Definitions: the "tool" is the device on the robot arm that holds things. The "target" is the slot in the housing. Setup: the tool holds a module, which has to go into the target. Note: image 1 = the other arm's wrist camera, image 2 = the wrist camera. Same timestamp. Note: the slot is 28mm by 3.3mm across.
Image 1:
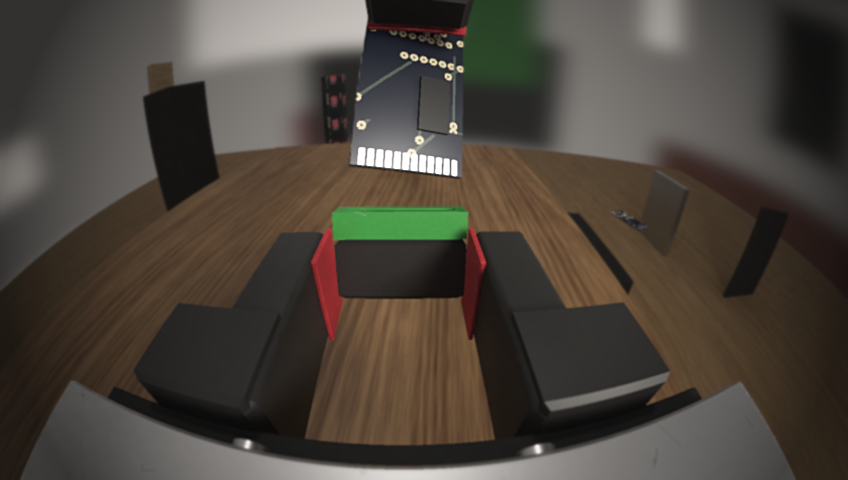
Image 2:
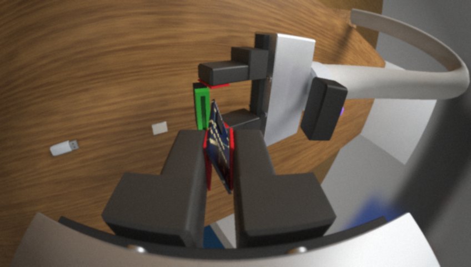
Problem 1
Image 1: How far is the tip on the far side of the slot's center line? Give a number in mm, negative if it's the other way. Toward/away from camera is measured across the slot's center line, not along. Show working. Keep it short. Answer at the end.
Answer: Image 1: tip at [407, 171], slot at [400, 208]
Image 2: tip at [220, 117], slot at [203, 114]
Let g be the gap along the axis, d the offset away from image 1's camera, and s the offset to the right in image 1
s ≈ 1.9 mm
In image 1 it looks 8.3 mm out along the axis: 0.99 g + 0.15 d = 8.3
In image 2 it looks 9.5 mm across the axis (right is positive): -0.98 d + 0.22 s = 9.5
Solving: g = 9.8 mm, d = -9.3 mm
Answer: -9.3

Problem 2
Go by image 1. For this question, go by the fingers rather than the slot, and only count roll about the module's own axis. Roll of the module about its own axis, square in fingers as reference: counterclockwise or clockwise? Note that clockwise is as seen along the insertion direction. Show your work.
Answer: Across its tip, its midline runs from [349, 165] to [459, 178]
Square in the fingers, that would run from [349, 169] to [465, 175]
So it's rolled about 19° counterclockwise
Answer: counterclockwise

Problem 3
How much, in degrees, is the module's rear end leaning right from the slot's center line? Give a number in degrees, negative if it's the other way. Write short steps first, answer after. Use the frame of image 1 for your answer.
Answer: Tip at [407, 171]
30 mm back along its center line: [414, 58]
If it were straight, that would be at [408, 44]
The difference has a component of 6.8 px right
At about 4.2 px/mm, that's 6.8 / 4.2 = 1.6 mm
Its rear end leans asin(1.6 / 30) = 3° that way, so its tip points left
Answer: 3

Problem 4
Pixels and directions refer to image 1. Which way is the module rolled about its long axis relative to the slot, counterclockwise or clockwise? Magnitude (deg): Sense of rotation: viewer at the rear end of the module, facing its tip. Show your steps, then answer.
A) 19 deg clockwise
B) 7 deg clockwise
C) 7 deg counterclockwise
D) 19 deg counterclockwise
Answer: Across its tip, its midline runs from [349, 165] to [459, 178]
Matched to the slot, that would run from [349, 170] to [465, 175]
So it's rolled about 19° counterclockwise
Answer: D

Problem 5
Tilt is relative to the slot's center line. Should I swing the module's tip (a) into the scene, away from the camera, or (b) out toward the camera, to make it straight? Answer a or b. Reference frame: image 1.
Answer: a

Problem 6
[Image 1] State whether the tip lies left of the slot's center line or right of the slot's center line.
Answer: right

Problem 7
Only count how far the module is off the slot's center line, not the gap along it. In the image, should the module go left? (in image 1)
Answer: Yes
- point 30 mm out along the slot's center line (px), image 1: [400, 92]
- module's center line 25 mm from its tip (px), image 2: [220, 138]
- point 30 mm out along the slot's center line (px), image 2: [212, 139]
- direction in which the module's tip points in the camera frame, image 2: [-0.07, -0.52, 0.85]
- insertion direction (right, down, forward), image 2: [-0.31, -0.54, 0.78]
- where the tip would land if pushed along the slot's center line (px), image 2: [216, 110]
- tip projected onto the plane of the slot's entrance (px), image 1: [407, 215]

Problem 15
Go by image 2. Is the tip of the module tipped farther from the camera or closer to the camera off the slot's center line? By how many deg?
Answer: 7 deg farther

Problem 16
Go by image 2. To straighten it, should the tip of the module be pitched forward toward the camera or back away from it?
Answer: The tip should be pitched forward toward the camera.
